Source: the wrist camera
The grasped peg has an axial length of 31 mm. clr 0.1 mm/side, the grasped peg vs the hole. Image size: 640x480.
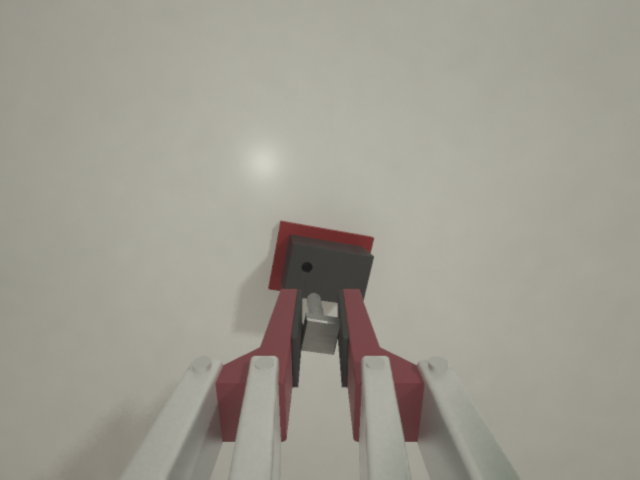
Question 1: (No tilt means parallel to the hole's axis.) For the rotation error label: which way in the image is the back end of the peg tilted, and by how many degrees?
Left, 4°
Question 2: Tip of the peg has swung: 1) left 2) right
2
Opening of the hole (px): [306, 267]
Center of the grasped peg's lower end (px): [313, 299]
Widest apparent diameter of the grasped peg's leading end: 14 px
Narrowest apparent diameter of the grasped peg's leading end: 13 px
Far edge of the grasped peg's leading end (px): [316, 305]
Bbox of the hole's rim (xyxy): [301, 262, 312, 272]
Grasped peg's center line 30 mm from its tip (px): [320, 335]
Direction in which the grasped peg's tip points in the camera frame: [-0.09, -0.24, 0.97]
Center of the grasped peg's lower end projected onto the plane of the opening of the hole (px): [302, 270]
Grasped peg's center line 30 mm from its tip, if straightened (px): [326, 333]
